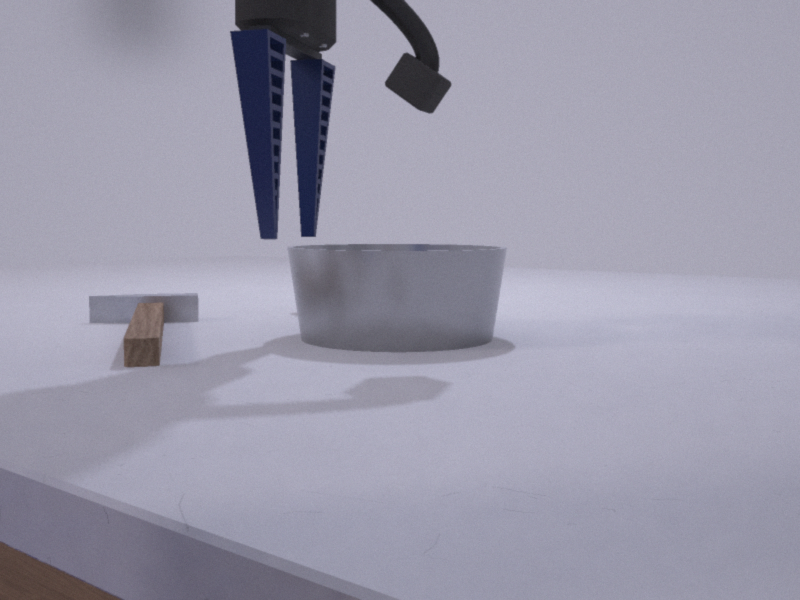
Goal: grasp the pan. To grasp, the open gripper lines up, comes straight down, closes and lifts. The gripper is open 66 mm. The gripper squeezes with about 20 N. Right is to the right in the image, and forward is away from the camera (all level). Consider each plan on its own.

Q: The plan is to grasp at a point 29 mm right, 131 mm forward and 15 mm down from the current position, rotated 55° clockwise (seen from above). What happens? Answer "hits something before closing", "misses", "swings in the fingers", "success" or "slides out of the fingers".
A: swings in the fingers

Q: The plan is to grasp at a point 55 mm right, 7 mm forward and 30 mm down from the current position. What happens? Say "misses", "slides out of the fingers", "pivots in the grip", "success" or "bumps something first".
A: bumps something first

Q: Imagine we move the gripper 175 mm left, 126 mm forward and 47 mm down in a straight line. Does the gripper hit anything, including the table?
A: No.

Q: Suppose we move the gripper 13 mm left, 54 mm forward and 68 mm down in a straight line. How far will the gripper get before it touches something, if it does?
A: About 21 mm

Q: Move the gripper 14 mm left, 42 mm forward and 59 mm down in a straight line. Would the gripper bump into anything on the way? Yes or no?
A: Yes
